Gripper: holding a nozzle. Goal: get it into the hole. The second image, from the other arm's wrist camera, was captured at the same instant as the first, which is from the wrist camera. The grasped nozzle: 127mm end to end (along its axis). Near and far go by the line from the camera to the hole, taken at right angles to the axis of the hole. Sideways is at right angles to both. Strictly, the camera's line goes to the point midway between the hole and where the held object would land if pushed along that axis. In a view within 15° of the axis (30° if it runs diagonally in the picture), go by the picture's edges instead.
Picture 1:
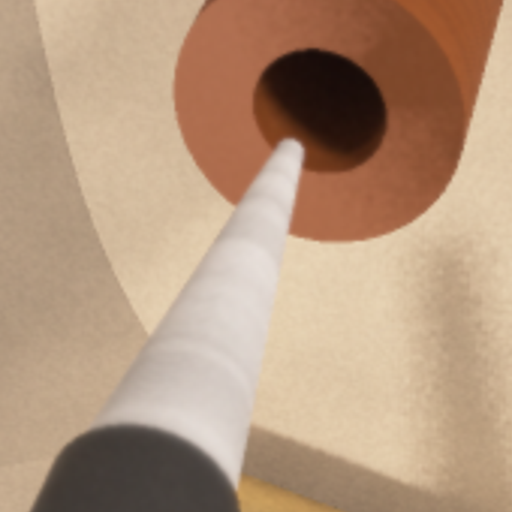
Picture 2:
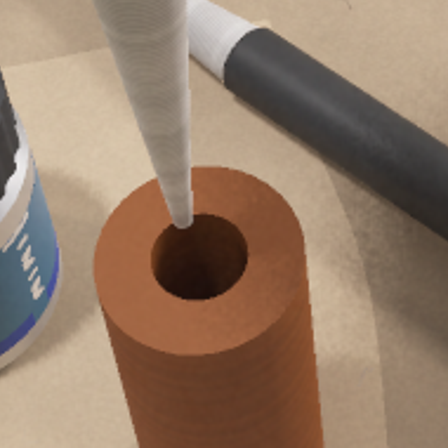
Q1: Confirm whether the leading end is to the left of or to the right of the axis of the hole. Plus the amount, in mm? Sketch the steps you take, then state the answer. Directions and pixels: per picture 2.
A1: Leading end at (182, 220), hole at (199, 256)
Gap along the axis ≈ 7.8 mm
Pushed straight in, it lands at (189, 256)
Its miss has a component of 9.6 px to the left
Scale that way ≈ 8.57 px/mm
Offset = 9.6 / 8.57 = 1.1 mm
So: 1.1 mm left

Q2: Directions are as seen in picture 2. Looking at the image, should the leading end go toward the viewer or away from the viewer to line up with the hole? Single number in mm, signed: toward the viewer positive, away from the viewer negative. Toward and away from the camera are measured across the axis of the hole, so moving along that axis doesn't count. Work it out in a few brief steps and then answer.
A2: Picture 2: leading end at (182, 220), hole at (199, 256)
Picture 1: leading end at (290, 151), hole at (320, 112)
Let g be the gap along the axis, d the offset away from picture 2's camera, and s the offset to the right in picture 2
s ≈ -1.1 mm
In picture 2 it looks 4.3 mm out along the axis: 0.52 g + 0.86 d = 4.3
In picture 1 it looks 4.0 mm out along the axis: 0.45 g - 0.67 d - 0.59 s = 4.0
Solving: g = 7.8 mm, d = 0.3 mm
So: +0.3

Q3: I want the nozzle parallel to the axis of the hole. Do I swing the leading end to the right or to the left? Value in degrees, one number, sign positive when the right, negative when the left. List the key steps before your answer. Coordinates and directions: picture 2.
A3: Leading end at (182, 220)
30 mm back along its center line: (153, 62)
If it were straight, that would be at (153, 62)
The difference has a component of 0.0 px to the right
At about 9.9 px/mm, that's 0.0 / 9.9 = 0.0 mm
Its rear end leans asin(0.0 / 30) = 0° that way
So: 0

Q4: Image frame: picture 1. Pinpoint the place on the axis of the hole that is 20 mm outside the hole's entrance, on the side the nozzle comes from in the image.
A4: (277, 218)

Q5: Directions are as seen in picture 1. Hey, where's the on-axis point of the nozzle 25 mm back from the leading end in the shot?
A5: (229, 297)

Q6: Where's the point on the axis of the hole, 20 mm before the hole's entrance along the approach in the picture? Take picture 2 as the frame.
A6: (182, 160)

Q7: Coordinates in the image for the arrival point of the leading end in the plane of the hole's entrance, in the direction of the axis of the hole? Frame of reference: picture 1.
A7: (306, 111)
